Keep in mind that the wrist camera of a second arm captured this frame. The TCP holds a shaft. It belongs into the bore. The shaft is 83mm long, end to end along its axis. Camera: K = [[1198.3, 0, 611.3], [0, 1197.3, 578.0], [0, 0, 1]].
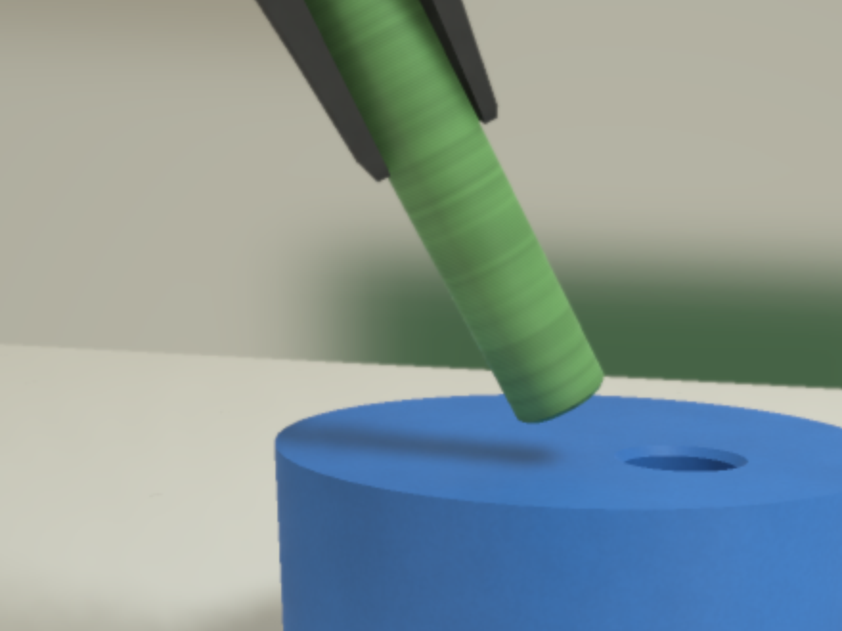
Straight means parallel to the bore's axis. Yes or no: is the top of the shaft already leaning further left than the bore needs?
yes
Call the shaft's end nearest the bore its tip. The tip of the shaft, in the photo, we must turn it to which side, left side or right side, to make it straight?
left
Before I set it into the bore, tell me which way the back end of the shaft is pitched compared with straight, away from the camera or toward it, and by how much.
Toward the camera by 11°
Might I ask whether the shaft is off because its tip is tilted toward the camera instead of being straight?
No
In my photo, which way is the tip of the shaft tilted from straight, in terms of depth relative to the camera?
Away from the camera
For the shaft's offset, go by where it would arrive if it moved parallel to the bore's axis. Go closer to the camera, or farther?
Farther.
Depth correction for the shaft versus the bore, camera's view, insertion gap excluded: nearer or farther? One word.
farther
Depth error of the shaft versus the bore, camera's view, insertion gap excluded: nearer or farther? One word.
nearer
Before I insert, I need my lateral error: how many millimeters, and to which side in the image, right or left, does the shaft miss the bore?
20 mm, left
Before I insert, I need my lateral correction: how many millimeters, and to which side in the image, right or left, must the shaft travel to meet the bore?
20 mm, right
